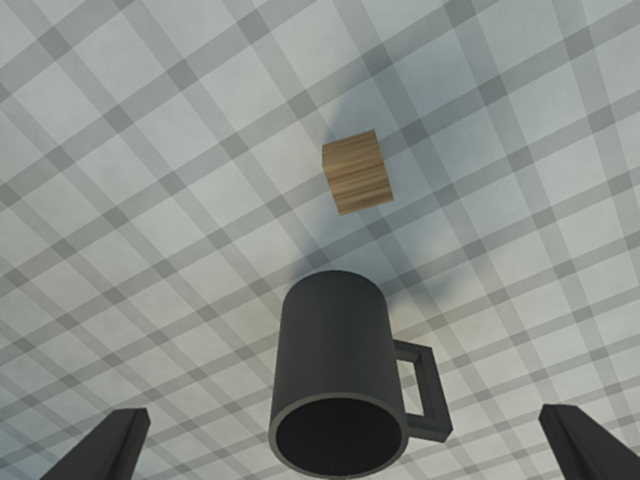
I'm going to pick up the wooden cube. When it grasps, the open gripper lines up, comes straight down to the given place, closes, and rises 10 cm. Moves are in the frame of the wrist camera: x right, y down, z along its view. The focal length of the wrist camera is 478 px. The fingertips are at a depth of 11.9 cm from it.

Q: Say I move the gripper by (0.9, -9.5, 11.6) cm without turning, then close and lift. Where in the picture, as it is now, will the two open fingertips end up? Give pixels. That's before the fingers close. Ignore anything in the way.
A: (251, 135) and (448, 131)

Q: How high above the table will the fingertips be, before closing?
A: 1.3 cm

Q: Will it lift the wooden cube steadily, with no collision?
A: No
